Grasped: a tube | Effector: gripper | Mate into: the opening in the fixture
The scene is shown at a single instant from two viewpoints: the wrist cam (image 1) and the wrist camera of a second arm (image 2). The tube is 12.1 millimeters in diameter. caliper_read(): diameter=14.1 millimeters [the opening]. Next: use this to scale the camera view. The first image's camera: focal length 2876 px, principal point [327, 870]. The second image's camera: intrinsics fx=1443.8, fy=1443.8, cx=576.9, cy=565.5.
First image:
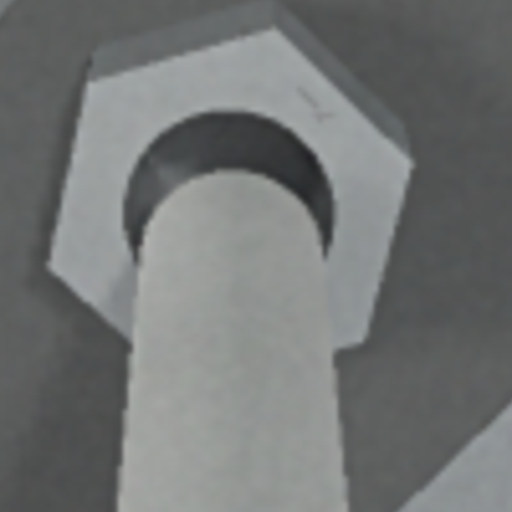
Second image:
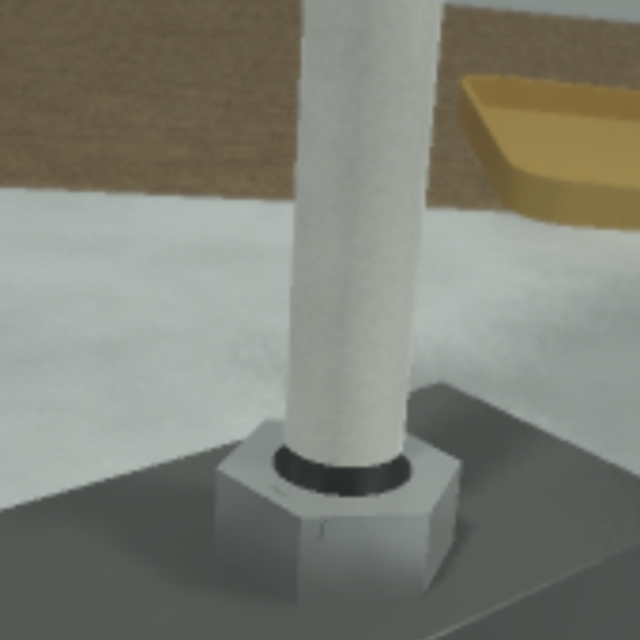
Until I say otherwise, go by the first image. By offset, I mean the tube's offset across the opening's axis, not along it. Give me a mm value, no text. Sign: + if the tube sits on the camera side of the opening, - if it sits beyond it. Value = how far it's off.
-2.7
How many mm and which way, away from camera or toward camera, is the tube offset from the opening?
2.7 mm away from the camera.
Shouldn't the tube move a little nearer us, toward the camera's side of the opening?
Yes
